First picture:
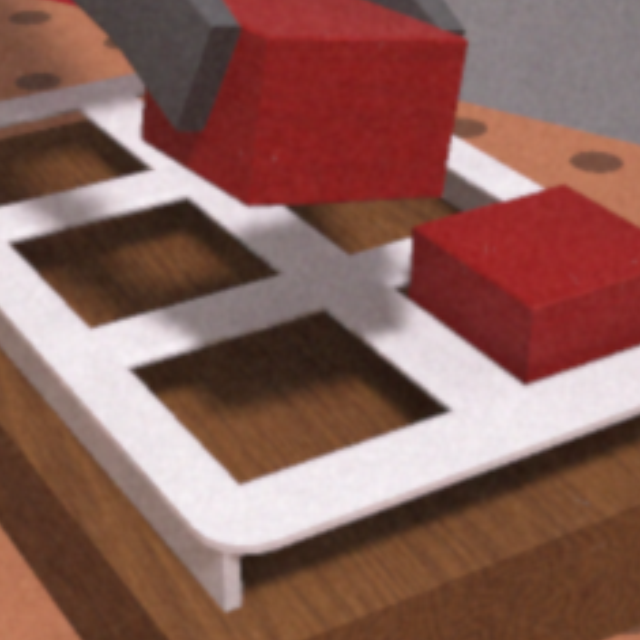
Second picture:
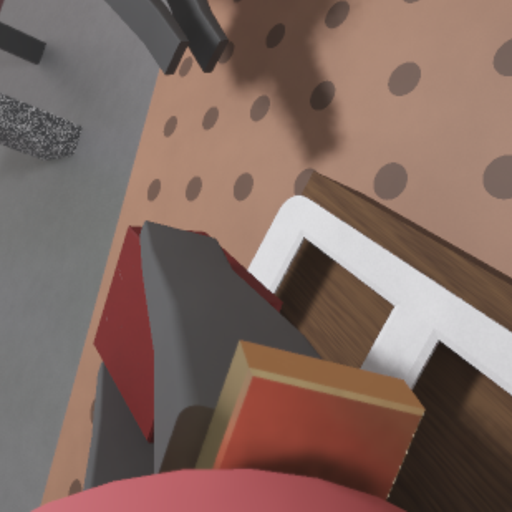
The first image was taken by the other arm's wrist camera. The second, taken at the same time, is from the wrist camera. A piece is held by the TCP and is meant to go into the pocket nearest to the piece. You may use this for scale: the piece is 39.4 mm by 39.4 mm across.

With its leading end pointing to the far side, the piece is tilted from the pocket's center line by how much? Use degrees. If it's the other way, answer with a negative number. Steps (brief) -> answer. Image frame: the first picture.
If it were straight, the piece would be seen about 65° from end-on
It's seen about 75° from end-on
Its back end leans 75 - 65 = 10° to the far side, so its leading end points to the near side
Answer: -10

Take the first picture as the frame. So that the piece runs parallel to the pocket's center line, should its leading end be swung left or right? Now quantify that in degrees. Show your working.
Leading end at [287, 169]
20 mm back along its center line: [302, 58]
If it were straight, that would be at [287, 63]
The difference has a component of 15.2 px right
At about 5.82 px/mm, that's 15.2 / 5.82 = 2.6 mm
Its back end leans asin(2.6 / 20) = 7° that way, so its leading end points left
Answer: Right, 7°

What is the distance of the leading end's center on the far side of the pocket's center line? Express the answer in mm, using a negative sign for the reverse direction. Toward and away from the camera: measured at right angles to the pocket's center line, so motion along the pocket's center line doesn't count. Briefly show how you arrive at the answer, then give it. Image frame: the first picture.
The first picture: leading end at [287, 169], pocket at [286, 383]
The second picture: leading end at [220, 324], pocket at [310, 326]
Let g be the gap along the axis, d the offset away from the first picture's camera, and s the offset to the right in the first picture
s ≈ 0.5 mm
In the first picture it looks 38.1 mm out along the axis: 0.84 g + 0.54 d = 38.1
In the second picture it looks 24.5 mm out along the axis: 0.69 g - 0.44 d + 0.58 s = 24.5
Solving: g = 40.2 mm, d = 8.0 mm
Answer: 8.0

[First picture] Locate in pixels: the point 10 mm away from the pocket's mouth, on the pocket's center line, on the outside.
[285, 338]

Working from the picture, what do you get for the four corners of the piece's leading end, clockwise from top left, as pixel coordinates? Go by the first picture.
[143, 142], [321, 137], [437, 198], [248, 208]

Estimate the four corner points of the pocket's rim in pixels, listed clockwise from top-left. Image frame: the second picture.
[302, 236], [393, 305], [321, 434], [245, 342]

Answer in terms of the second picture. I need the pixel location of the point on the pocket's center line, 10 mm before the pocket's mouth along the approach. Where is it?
[289, 319]

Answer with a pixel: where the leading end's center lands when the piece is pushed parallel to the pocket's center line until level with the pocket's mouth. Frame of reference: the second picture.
[316, 349]

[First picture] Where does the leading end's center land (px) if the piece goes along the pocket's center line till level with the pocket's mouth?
[288, 361]

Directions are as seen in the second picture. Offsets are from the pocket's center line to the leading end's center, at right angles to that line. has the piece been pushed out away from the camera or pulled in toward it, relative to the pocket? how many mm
pulled in toward the camera, 4.2 mm

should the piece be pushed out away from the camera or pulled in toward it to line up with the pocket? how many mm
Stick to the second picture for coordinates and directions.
pushed out away from the camera, 4.2 mm
